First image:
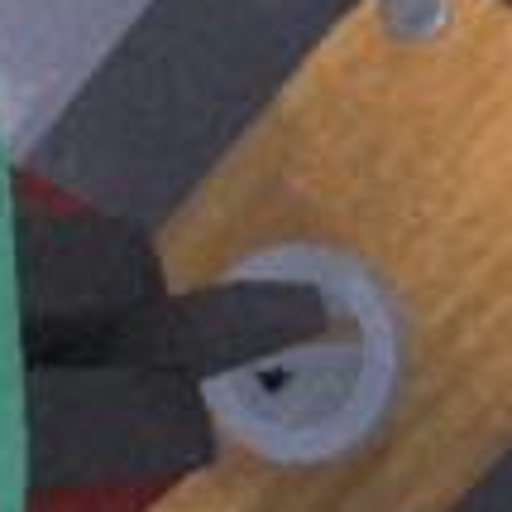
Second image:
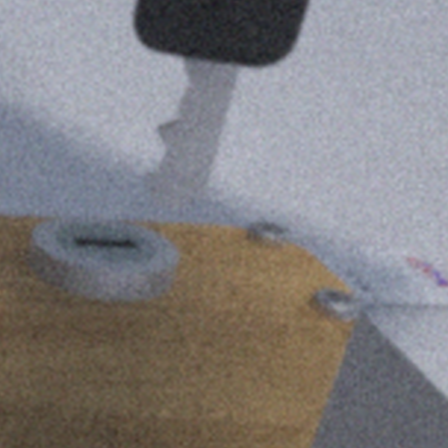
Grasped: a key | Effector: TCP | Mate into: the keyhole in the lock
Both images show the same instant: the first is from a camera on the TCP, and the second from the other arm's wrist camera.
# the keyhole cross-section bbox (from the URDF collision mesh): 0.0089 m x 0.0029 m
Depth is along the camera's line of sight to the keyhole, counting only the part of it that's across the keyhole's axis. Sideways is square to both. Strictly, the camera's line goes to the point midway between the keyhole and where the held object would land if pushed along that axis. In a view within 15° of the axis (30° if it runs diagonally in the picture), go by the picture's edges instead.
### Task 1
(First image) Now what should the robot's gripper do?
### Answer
Roll the key 25° counterclockwise, as seen from its rear end. Move the key 0.7 mm down in the image and 7.5 mm away from the camera. Then slide it straight in.
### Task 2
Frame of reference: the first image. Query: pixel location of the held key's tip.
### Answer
(333, 344)
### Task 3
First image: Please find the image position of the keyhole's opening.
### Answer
(292, 353)
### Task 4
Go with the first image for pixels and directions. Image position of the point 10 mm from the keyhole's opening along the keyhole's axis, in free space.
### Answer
(246, 355)
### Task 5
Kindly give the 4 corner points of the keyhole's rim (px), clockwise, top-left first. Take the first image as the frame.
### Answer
(313, 308), (333, 331), (272, 397), (252, 375)
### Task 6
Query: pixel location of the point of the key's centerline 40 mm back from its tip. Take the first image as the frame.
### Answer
(105, 352)
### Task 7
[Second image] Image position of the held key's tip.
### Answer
(169, 206)
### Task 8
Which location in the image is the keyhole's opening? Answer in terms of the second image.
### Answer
(105, 243)
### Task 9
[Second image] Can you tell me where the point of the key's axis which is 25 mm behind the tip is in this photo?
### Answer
(216, 21)
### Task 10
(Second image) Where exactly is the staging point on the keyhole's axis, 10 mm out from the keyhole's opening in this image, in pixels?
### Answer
(120, 176)
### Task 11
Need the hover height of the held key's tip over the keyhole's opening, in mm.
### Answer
7.7 mm
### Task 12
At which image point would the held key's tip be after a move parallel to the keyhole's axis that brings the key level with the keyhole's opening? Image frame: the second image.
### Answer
(155, 258)
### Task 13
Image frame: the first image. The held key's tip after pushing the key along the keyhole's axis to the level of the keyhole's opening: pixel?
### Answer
(366, 343)
